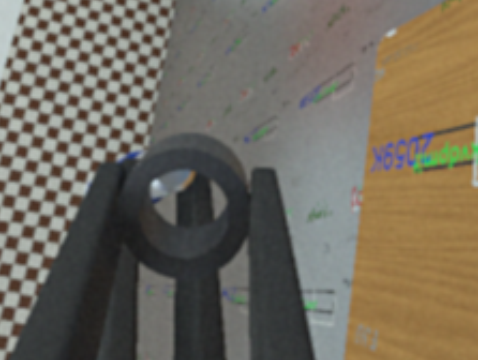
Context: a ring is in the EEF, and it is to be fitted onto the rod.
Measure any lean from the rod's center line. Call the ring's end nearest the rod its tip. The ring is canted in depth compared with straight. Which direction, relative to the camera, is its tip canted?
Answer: Away from the camera
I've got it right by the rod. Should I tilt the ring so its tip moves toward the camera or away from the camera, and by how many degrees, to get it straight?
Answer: Tip toward the camera, 25°
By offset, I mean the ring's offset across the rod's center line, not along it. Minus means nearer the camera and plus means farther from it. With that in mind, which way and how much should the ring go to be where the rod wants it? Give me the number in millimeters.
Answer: +2.8 mm
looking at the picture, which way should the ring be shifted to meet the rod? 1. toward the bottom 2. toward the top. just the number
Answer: 2
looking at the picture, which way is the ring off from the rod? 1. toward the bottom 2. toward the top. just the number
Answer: 1
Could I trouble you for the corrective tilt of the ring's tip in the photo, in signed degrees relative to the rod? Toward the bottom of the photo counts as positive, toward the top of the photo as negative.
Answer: +11°
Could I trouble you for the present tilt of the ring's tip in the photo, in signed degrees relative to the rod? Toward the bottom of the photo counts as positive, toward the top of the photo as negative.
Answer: -11°
